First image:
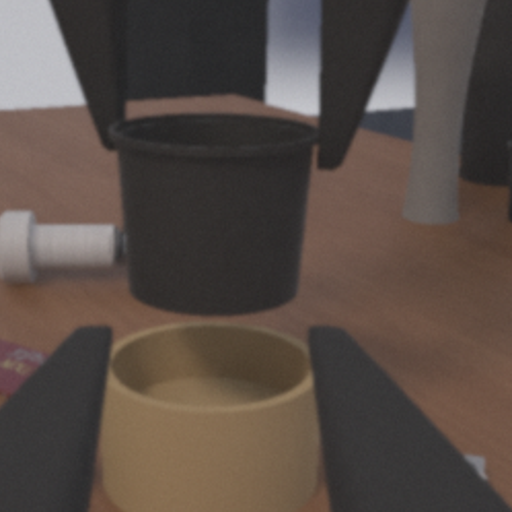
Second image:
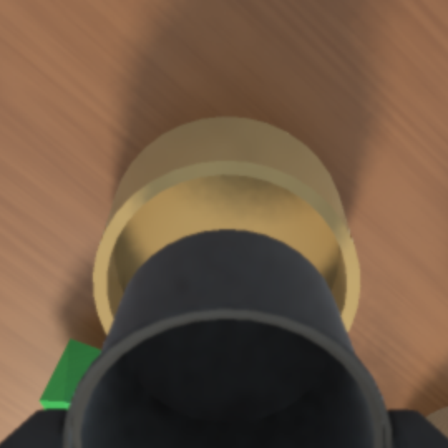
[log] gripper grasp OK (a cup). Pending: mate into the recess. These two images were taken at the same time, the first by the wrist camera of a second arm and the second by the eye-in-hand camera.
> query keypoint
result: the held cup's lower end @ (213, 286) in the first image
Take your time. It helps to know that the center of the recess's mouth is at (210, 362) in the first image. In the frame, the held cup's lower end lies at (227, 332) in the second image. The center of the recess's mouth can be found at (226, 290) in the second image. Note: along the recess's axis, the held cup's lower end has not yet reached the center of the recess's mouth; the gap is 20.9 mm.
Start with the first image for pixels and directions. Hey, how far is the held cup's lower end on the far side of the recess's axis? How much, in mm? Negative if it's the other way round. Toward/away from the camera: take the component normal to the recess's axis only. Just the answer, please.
+0.8

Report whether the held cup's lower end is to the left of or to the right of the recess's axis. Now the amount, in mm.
right, 0.6 mm
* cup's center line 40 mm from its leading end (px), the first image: (215, 133)
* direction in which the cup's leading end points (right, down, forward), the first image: [-0.01, 0.95, 0.30]
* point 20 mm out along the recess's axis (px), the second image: (226, 334)
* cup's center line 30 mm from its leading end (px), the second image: (227, 416)
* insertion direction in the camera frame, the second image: [-0.01, -0.50, 0.86]
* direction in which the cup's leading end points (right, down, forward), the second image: [-0.01, -0.50, 0.87]
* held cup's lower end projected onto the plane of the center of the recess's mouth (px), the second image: (228, 286)
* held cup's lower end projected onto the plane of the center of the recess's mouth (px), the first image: (212, 360)
